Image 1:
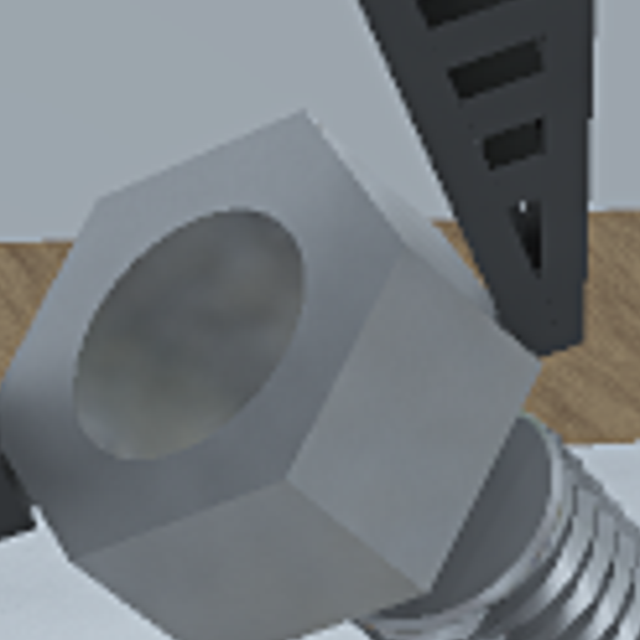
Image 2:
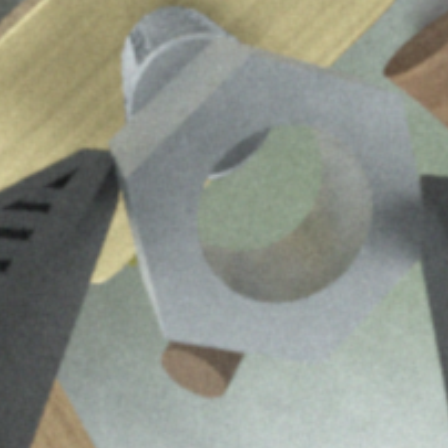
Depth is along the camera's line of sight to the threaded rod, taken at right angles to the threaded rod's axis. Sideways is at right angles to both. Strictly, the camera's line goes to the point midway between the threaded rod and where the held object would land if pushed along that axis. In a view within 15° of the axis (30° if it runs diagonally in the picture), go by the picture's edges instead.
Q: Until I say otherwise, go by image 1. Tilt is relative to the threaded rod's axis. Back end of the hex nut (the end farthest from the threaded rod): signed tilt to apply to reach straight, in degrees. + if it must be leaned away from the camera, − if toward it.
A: -3°
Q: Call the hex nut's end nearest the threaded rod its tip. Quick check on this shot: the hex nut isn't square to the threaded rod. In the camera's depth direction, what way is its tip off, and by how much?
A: Toward the camera, 3°
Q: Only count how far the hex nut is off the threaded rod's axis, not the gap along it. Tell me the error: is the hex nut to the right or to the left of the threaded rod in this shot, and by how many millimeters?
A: To the left, 2.7 millimeters
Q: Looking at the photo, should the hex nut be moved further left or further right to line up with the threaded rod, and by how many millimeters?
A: Further right, 2.7 mm
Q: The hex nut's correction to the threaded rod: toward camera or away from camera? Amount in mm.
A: Toward camera, 9.8 mm.
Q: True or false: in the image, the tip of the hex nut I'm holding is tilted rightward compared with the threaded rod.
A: True
